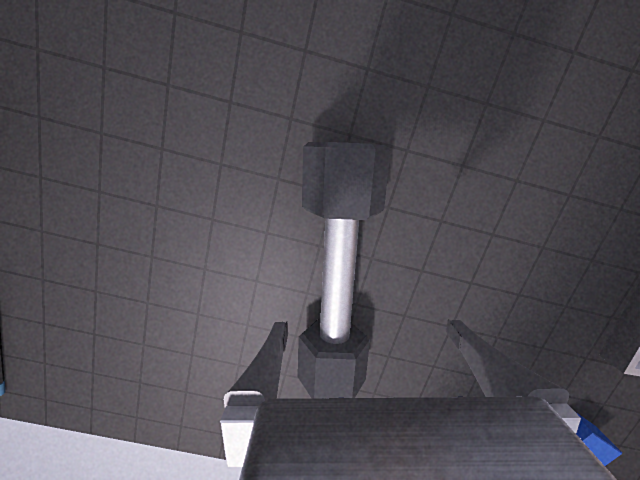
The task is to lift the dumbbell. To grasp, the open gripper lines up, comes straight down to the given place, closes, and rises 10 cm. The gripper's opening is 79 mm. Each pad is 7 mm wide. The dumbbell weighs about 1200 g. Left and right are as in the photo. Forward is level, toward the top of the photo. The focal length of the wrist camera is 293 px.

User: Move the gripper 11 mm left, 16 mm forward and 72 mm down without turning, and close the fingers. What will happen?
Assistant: It slips out of the fingers as they lift.

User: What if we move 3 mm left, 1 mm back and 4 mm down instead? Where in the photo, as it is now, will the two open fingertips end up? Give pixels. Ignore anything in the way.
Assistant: [282, 324] and [437, 322]

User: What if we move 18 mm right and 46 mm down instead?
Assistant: [322, 286] and [445, 285]
